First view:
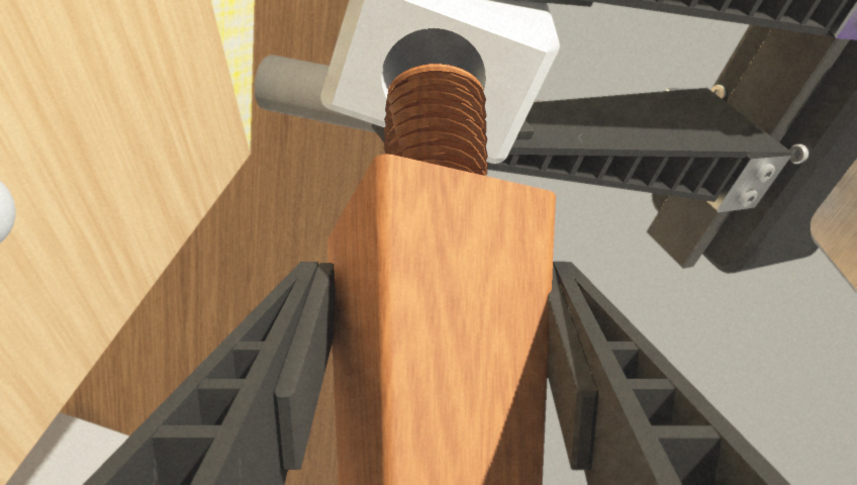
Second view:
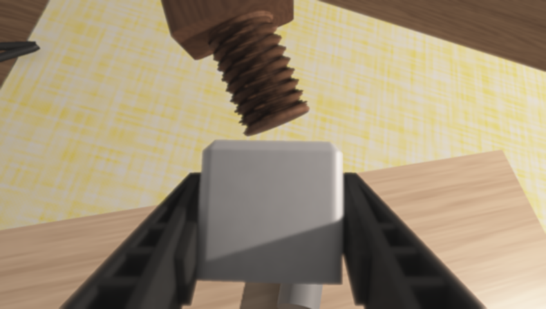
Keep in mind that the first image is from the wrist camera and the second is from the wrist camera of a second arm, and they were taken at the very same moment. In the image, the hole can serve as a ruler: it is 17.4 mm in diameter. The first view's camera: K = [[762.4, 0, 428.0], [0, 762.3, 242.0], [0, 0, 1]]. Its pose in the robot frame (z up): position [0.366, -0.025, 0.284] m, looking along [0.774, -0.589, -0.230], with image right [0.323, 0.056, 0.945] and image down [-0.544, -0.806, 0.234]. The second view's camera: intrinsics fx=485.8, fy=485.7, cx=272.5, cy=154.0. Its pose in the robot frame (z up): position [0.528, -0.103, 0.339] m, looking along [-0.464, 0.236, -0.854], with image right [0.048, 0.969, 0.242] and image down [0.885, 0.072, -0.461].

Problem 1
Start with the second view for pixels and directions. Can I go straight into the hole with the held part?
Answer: No. Swing the held part's tail end 23.4° right and 9.3° away from the camera, pivoting on its leading end. Move the held part 0.5 mm left. Then guide it straight in.
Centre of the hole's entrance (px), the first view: (433, 78)
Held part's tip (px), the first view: (435, 95)
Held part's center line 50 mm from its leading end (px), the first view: (436, 403)
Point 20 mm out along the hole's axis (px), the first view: (430, 136)
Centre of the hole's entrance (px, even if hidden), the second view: (274, 156)
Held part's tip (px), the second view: (277, 123)
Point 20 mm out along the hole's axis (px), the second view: (276, 68)
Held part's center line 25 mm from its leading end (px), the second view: (235, 18)
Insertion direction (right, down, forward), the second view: [-0.03, 0.98, -0.19]
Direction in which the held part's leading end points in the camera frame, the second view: [0.37, 0.93, -0.03]
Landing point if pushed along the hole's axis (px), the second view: (277, 156)
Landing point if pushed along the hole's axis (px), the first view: (436, 76)
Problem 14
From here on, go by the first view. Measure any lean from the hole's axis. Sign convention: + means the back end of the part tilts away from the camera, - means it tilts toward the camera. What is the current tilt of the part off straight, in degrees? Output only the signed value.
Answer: +25.0
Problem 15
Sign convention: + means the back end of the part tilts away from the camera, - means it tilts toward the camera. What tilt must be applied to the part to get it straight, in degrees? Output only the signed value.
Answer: -25.0
